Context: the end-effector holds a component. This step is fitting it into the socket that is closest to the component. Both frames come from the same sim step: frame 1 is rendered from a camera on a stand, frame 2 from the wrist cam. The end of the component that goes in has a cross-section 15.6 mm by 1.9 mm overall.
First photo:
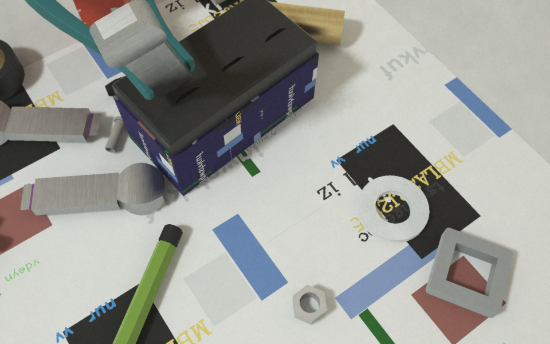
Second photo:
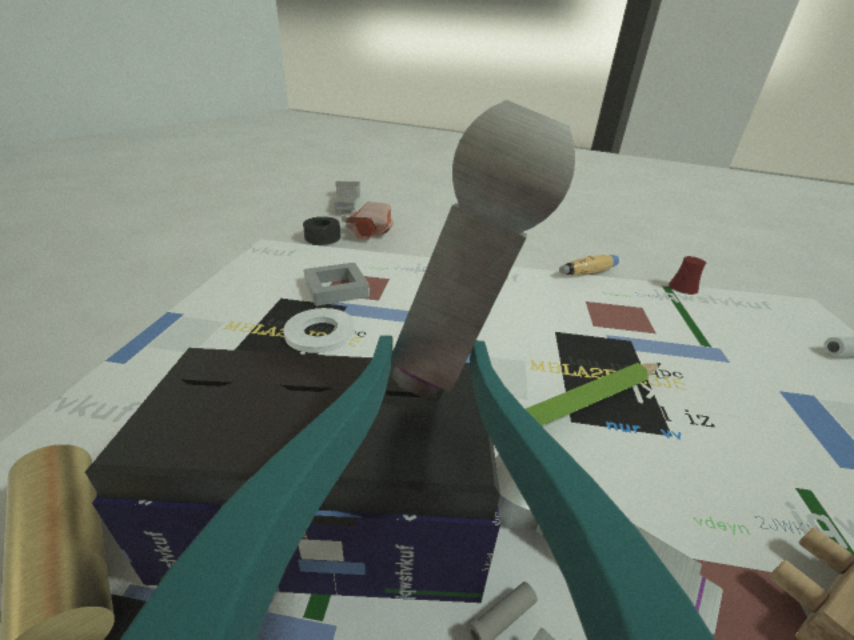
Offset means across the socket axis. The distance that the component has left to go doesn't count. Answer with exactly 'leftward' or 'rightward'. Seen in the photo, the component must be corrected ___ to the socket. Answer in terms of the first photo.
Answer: rightward
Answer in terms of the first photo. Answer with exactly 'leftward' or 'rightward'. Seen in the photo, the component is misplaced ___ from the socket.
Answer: leftward
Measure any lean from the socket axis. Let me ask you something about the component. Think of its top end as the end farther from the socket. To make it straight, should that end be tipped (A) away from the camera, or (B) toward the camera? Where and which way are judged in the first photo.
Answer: A
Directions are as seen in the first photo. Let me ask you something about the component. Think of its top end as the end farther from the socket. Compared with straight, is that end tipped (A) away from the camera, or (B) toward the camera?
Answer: B
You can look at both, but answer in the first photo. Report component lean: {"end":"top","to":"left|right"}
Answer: {"end":"top","to":"left"}
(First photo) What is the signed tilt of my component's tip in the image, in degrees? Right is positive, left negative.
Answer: 12.1°
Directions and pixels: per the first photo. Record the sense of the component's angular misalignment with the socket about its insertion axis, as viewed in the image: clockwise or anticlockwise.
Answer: clockwise
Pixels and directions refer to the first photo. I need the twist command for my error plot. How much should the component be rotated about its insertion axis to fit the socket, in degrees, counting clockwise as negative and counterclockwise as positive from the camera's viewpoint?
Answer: 14.3°
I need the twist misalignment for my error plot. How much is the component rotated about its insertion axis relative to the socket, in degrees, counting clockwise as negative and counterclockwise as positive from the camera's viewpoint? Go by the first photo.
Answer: -14.3°
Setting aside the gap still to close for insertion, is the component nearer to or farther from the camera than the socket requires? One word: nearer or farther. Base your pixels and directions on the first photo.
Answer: farther
